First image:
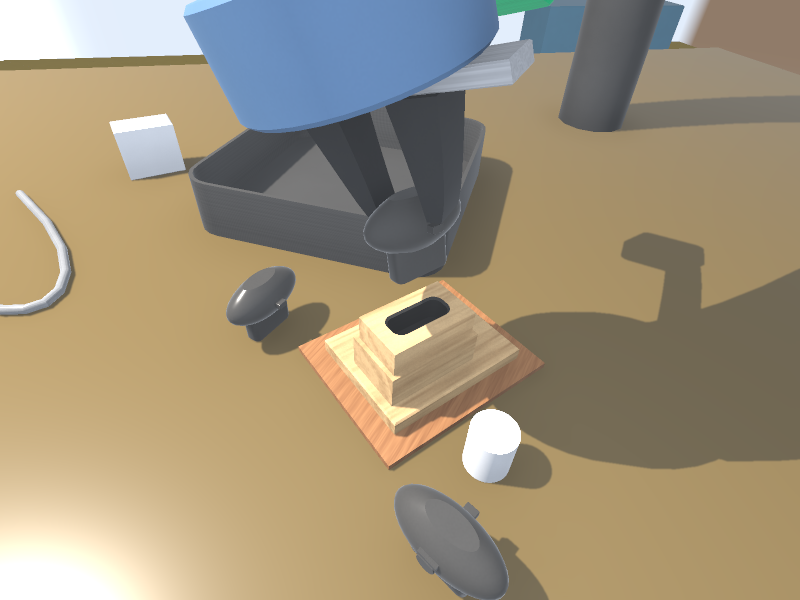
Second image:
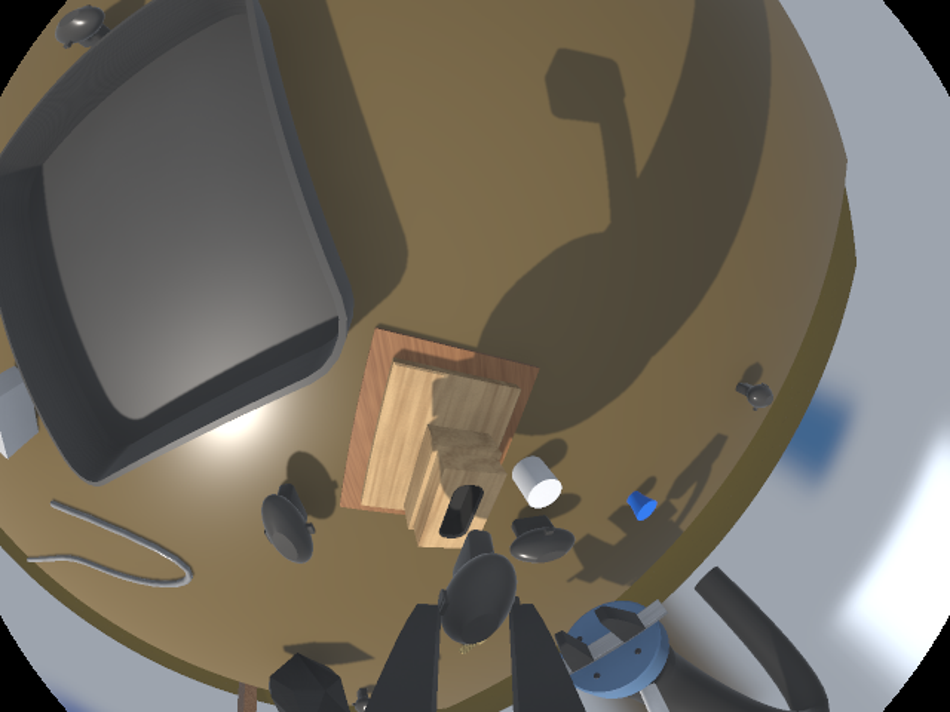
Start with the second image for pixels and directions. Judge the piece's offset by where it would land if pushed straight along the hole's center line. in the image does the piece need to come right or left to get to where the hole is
right
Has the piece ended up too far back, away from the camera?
No
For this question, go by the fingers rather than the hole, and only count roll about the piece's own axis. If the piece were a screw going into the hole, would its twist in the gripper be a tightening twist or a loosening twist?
It would be a tightening twist of 16 degrees.
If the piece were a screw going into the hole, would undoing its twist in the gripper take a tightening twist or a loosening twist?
It would take a loosening twist of 16 degrees.
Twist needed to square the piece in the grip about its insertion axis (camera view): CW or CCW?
CCW
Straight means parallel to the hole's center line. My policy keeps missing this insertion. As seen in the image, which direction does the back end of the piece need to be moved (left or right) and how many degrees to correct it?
Right, 11 degrees
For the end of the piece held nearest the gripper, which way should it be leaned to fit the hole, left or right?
right
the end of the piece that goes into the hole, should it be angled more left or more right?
left
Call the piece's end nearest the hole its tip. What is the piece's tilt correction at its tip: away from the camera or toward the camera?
The tip needs 6° toward the camera.
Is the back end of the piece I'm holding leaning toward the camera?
Yes.
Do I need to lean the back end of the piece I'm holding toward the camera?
No.
